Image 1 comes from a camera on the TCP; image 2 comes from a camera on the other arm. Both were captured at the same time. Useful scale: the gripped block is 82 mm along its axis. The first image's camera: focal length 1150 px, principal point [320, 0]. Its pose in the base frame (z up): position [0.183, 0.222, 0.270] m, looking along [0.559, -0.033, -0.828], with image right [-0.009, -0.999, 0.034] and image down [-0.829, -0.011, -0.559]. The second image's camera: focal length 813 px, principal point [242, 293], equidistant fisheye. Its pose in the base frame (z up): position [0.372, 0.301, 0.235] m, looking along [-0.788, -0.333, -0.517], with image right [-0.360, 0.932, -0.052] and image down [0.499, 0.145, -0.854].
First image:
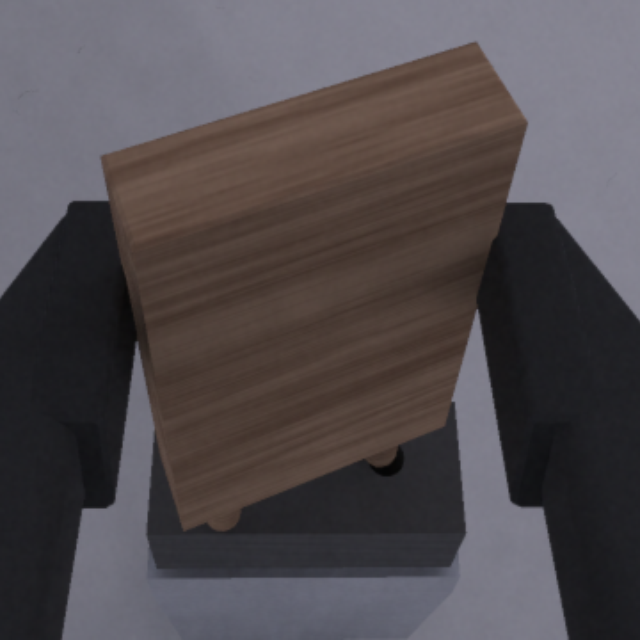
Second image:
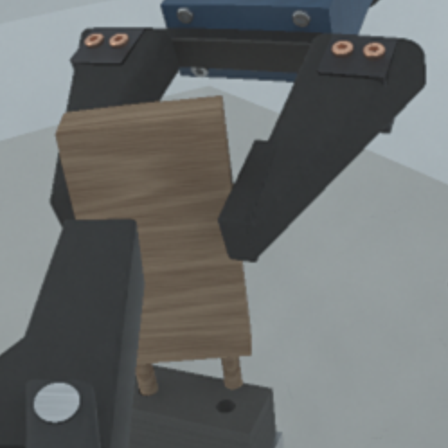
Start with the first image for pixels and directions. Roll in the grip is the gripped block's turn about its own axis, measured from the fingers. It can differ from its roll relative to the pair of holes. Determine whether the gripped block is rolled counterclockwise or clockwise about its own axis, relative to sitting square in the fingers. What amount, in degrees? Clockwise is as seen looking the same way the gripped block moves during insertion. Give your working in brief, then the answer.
Across its leading end, its midline runs from [206, 520] to [394, 444]
Square in the fingers, that would run from [201, 481] to [402, 481]
So it's rolled about 21° counterclockwise
So: 21° counterclockwise
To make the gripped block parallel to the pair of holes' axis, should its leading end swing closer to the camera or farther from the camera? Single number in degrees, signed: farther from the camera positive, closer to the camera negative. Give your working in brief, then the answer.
Leading end at [302, 481]
50 mm back along its center line: [310, 312]
If it were straight, that would be at [312, 333]
The difference has a component of 21.3 px farther from the camera
At about 9.05 px/mm, that's 21.3 / 9.05 = 2.4 mm
Its rear end leans asin(2.4 / 50) = 3° that way, so its leading end points closer to the camera
So: 3
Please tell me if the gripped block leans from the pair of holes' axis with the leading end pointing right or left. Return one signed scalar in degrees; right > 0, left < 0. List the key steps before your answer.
Leading end at [302, 481]
50 mm back along its center line: [310, 312]
If it were straight, that would be at [312, 333]
The difference has a component of 3.6 px left
At about 9.51 px/mm, that's 3.6 / 9.51 = 0.4 mm
Its rear end leans asin(0.4 / 50) = 0° that way
So: 0
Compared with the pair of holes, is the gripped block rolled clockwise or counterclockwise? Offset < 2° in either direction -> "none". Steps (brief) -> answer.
Across its leading end, its midline runs from [206, 520] to [394, 444]
Matched to the pair of holes, that would run from [201, 481] to [402, 481]
So it's rolled about 21° counterclockwise
So: counterclockwise
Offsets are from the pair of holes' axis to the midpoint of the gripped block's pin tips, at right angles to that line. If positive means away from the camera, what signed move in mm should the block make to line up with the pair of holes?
+3.4 mm
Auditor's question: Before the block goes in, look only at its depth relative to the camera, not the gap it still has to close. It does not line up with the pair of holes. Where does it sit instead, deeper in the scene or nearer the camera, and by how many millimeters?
Nearer the camera, 3.4 mm
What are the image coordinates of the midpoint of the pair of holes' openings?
[303, 457]
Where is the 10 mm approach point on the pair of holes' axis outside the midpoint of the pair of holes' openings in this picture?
[305, 433]
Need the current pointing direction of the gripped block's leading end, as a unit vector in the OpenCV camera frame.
[-0.03, 0.67, 0.74]
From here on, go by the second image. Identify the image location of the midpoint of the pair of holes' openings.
[186, 398]
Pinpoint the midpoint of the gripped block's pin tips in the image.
[191, 387]
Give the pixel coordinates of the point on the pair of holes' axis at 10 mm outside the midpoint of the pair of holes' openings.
[181, 370]
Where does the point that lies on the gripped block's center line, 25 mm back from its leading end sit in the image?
[177, 317]
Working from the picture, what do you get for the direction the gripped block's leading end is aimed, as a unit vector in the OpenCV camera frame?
[0.10, 0.78, 0.62]
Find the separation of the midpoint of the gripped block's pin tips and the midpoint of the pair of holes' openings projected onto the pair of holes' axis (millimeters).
0.9
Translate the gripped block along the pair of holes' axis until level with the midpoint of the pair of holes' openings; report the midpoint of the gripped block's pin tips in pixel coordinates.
[191, 389]
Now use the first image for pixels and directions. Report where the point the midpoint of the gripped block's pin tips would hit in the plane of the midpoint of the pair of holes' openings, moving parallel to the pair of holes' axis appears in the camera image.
[302, 483]
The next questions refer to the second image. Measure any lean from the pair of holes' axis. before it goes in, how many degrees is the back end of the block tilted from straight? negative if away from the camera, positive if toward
+2°
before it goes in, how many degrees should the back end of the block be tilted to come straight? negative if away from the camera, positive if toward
-2°
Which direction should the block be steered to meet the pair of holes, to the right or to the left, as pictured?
It should be steered to the left.
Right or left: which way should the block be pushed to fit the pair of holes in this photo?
It should be pushed to the left.
